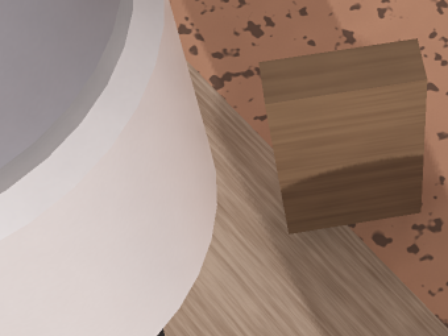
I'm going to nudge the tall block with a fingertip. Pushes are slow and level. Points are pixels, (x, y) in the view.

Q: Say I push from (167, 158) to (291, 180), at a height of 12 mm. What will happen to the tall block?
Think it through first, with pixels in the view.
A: In the view, it goes mostly right.
The center of mass is at (347, 144). Projected to the push's height, it's at (350, 190).
The push's line passes through the center of mass.
Pushing right, through the center of mass, slides it with almost no turn.
Answer: It slides along with almost no turn.
